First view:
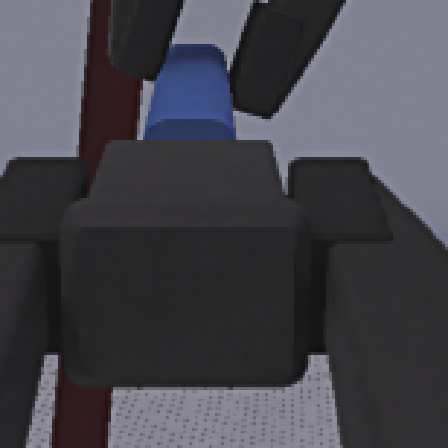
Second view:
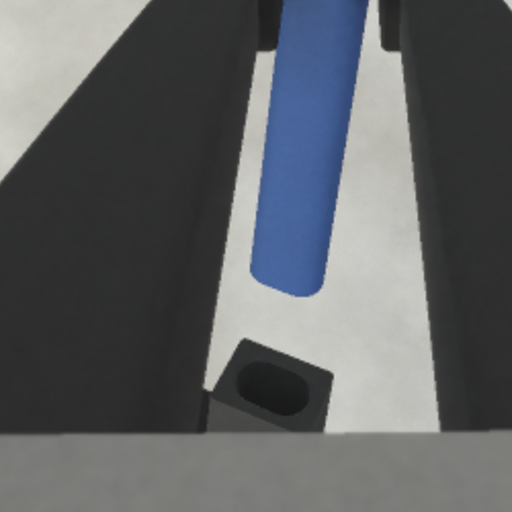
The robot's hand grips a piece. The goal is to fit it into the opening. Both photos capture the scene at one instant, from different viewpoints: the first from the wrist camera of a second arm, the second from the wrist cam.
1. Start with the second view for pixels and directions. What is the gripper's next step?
It's lined up and straight, so push it straight in.
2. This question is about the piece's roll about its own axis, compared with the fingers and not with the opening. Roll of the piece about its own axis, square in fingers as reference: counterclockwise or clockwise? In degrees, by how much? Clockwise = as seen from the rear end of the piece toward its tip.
Clockwise, 19 degrees
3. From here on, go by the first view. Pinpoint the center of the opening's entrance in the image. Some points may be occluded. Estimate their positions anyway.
(189, 199)
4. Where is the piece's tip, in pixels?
(189, 148)
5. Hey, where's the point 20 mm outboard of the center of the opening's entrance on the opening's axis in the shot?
(190, 163)
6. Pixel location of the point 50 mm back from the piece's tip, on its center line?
(192, 91)
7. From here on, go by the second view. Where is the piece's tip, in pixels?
(286, 273)
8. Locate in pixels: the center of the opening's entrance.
(273, 384)
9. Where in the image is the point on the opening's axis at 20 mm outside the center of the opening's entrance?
(284, 306)
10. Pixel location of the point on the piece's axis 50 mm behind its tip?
(320, 31)
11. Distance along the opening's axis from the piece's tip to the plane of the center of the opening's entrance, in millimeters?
28.1 mm
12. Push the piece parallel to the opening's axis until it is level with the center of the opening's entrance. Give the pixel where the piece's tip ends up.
(271, 385)
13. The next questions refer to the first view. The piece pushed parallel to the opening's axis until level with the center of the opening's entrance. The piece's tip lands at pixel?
(187, 196)
